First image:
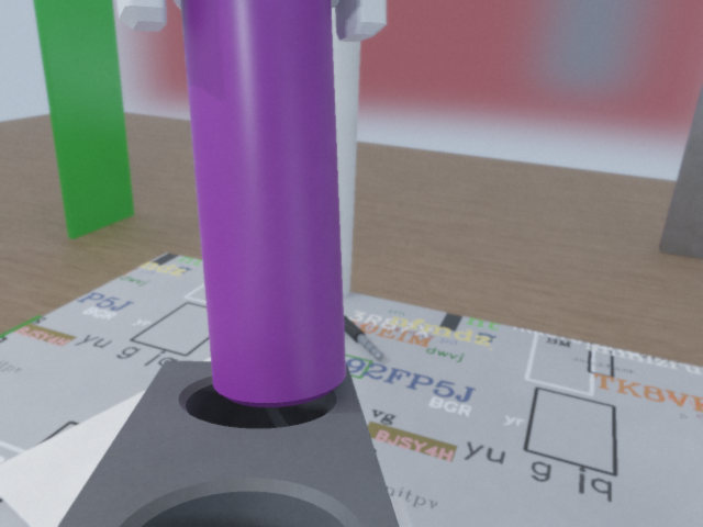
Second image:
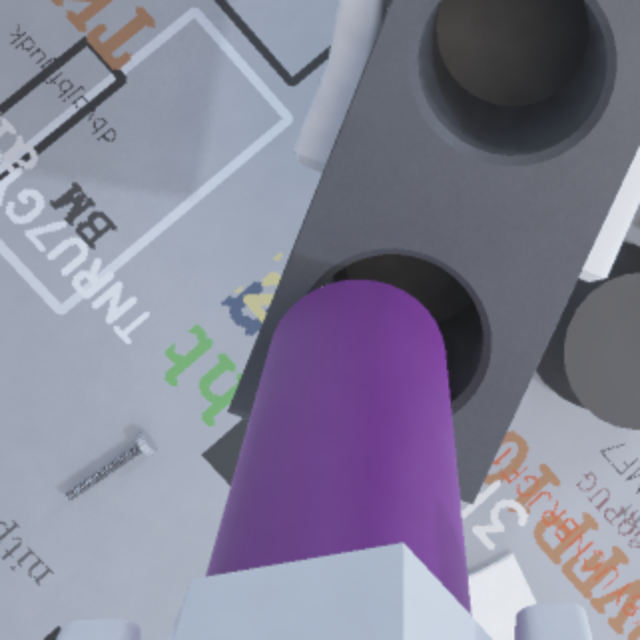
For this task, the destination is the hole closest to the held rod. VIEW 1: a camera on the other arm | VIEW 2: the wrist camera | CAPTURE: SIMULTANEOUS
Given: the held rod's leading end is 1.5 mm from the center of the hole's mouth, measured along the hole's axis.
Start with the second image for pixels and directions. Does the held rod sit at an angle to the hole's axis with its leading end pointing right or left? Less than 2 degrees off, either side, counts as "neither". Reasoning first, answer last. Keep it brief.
Leading end at [358, 358]
50 mm back along its center line: [343, 530]
If it were straight, that would be at [299, 529]
The difference has a component of 42.2 px right
At about 8.28 px/mm, that's 42.2 / 8.28 = 5.1 mm
Its back end leans asin(5.1 / 50) = 6° that way, so its leading end points left
Answer: Left
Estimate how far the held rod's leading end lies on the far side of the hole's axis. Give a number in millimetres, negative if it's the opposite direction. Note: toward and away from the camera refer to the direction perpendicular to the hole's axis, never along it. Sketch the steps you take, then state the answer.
The second image: leading end at [358, 358], hole at [393, 342]
The first image: leading end at [280, 382], hole at [259, 395]
Let g be the gap along the axis, d the offset away from the second image's camera, and s the offset to the right in the second image
s ≈ -4.8 mm
In the second image it looks 3.9 mm out along the axis: 0.41 g + 0.91 d + 0.03 s = 3.9
In the first image it looks 2.8 mm out along the axis: 0.93 g + 0.36 d - 0.02 s = 2.8
Solving: g = 1.4 mm, d = 3.8 mm
Answer: 3.8
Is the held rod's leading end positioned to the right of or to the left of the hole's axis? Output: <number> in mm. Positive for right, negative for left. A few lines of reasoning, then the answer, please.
Leading end at [358, 358], hole at [393, 342]
Gap along the axis ≈ 1.5 mm
Pushed straight in, it lands at [359, 354]
Its miss has a component of 28.9 px left
Scale that way ≈ 6.0 px/mm
Offset = 28.9 / 6.0 = 4.8 mm
Answer: -4.8
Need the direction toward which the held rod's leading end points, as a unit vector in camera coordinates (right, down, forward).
[-0.12, -0.24, 0.96]
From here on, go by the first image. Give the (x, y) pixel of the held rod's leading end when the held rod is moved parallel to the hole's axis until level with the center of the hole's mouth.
[280, 389]
